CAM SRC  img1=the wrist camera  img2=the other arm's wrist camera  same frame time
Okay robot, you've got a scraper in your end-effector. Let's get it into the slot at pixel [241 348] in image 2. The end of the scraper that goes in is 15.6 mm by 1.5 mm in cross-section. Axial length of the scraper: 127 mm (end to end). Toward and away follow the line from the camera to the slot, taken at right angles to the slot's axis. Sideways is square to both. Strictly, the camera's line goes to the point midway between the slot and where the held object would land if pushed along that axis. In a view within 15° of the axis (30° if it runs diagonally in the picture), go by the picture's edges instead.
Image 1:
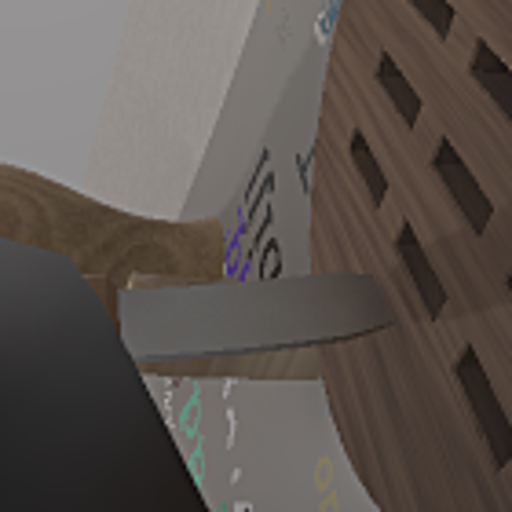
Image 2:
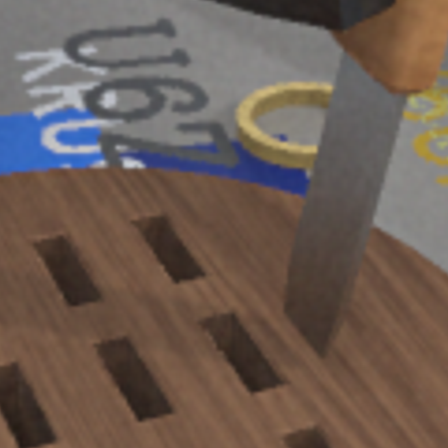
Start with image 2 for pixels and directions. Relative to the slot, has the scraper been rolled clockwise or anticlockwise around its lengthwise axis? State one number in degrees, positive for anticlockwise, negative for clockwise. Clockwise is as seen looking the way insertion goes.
1.2

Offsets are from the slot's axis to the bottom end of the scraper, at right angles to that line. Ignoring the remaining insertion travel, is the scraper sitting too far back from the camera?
Yes.

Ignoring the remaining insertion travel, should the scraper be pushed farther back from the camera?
No.

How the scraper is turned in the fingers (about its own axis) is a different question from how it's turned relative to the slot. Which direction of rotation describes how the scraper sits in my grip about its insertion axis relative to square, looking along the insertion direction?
Clockwise

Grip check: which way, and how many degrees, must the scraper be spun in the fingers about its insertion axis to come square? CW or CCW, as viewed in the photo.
CCW 11.3°

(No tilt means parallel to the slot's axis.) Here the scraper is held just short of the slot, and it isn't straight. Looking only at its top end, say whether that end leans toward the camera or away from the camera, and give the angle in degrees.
Away from the camera, 5.1°

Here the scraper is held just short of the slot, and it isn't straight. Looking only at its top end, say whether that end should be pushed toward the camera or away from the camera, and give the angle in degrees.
Toward the camera, 5.1°

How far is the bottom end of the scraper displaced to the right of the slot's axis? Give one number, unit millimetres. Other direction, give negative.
9.2

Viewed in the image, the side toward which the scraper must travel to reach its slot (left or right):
Left
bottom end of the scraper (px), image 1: [381, 298]
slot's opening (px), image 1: [417, 270]
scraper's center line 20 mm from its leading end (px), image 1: [264, 314]
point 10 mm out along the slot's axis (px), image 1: [362, 270]
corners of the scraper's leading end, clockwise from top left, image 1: [371, 273], [392, 322], [392, 325], [370, 276]
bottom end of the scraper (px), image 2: [304, 334]
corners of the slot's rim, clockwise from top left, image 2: [199, 316], [232, 308], [285, 382], [250, 391]
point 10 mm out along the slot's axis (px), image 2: [243, 293]
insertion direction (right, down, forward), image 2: [-0.03, 0.80, 0.60]
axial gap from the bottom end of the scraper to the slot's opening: 2.1 mm
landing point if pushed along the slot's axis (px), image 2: [303, 345]
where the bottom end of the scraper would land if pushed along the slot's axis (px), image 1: [392, 298]

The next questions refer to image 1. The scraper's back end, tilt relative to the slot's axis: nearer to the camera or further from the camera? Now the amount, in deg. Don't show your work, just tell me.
7.7 degrees further
